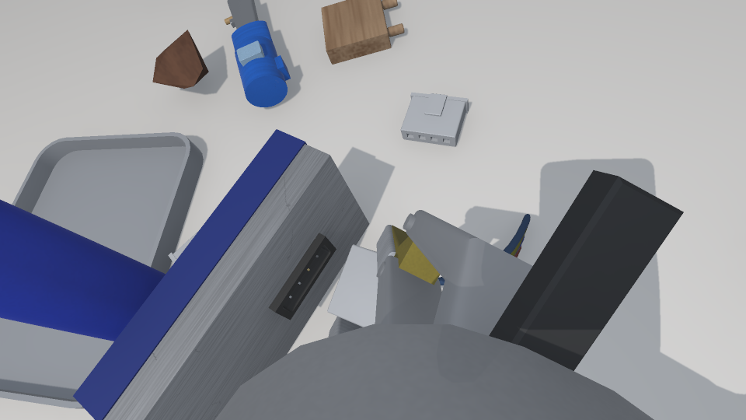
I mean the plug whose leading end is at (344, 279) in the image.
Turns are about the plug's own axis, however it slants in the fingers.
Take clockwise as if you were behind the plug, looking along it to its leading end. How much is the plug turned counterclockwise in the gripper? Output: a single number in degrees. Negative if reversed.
-16

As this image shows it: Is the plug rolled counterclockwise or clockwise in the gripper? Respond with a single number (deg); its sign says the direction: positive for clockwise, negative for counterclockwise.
16

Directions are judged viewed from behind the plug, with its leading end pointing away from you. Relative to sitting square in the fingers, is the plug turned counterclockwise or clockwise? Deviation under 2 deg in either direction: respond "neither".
Clockwise
